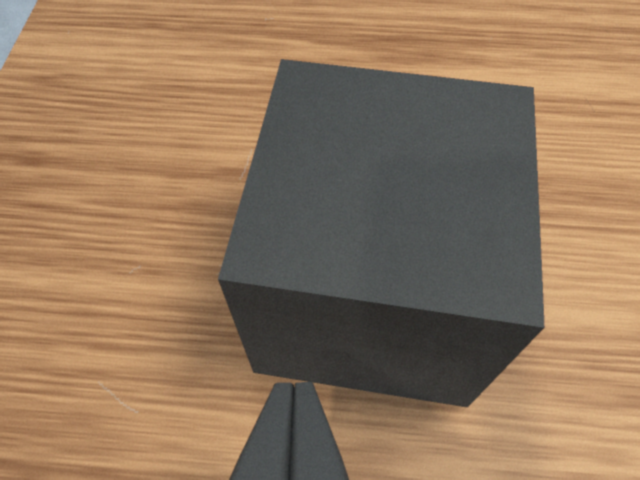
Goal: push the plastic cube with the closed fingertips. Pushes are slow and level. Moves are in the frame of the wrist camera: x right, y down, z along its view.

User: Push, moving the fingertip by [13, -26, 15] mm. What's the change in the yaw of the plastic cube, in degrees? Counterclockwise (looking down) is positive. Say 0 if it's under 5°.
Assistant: 0

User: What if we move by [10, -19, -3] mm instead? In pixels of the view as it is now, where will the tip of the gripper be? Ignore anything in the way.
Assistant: [347, 314]
